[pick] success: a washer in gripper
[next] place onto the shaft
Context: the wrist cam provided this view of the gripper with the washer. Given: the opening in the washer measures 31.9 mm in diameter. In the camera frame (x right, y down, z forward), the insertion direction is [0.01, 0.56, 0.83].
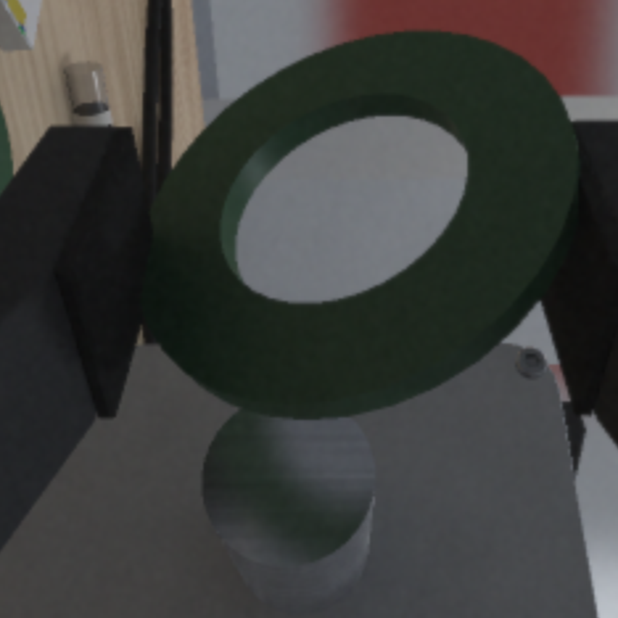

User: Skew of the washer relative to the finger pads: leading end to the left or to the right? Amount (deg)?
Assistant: 21.3° right
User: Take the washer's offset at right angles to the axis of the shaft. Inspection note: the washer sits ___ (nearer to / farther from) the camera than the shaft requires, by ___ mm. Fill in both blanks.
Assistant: Farther from, 21 mm
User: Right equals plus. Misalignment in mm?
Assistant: 11 mm
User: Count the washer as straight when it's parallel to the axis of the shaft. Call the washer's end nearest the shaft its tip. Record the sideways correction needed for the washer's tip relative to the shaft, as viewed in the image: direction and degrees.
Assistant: Left, 20.8°
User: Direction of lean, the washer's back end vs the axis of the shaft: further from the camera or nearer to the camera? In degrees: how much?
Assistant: 6.6° further
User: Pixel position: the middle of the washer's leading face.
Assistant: (350, 210)
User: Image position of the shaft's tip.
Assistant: (288, 474)
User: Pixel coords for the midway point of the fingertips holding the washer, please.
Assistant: (342, 196)
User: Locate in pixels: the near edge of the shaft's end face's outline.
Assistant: (292, 566)
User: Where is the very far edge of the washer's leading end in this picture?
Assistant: (340, 69)
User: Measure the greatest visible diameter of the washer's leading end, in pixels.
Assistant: 456
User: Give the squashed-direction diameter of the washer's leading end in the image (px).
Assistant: 329
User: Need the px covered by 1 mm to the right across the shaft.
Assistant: 6.8
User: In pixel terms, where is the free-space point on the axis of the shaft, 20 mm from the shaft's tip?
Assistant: (278, 425)
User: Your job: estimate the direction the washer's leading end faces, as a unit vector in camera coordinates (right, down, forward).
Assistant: [0.37, 0.58, 0.72]
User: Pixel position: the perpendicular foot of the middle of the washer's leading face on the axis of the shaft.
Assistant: (268, 374)
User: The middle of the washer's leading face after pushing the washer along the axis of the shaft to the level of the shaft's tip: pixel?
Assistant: (349, 339)
